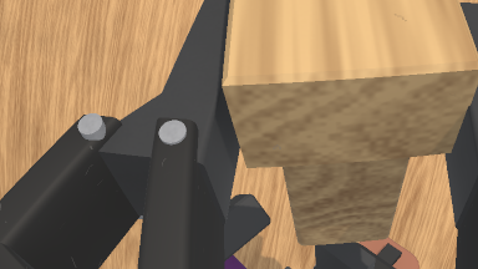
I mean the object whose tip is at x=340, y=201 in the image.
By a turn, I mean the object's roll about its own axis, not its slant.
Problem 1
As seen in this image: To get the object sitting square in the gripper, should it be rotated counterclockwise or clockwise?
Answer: Clockwise
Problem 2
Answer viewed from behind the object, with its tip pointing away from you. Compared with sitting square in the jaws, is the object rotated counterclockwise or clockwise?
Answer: Counterclockwise
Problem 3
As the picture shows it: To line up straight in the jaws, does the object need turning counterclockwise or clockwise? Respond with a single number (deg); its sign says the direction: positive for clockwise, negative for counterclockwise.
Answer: 6.2
